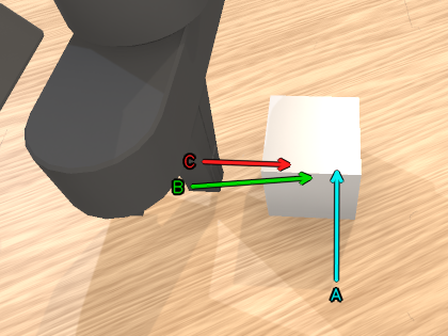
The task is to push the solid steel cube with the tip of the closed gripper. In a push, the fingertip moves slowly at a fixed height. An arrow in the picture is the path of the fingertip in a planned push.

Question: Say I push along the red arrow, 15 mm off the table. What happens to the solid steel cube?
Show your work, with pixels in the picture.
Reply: The push goes from [203, 161] to [288, 164].
In the picture, it goes mostly right.
The center of mass is at [312, 157]. Projected to the push's height, it's at [313, 165].
The push's line passes through the center of mass.
Pushing right, through the center of mass, slides it with almost no turn.
Answer: It slides along with almost no turn.
